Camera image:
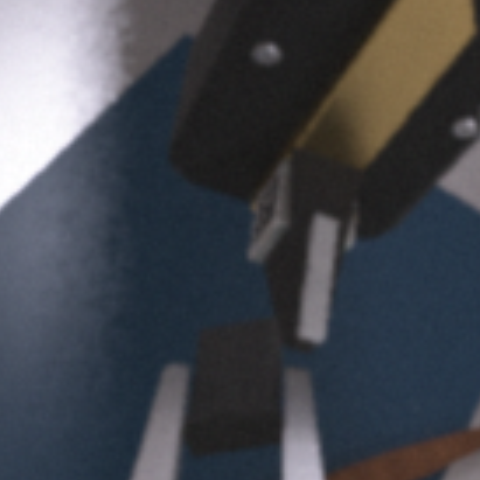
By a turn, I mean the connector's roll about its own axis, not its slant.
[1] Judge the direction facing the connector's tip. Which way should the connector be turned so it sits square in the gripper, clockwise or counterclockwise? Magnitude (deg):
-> counterclockwise, 15°
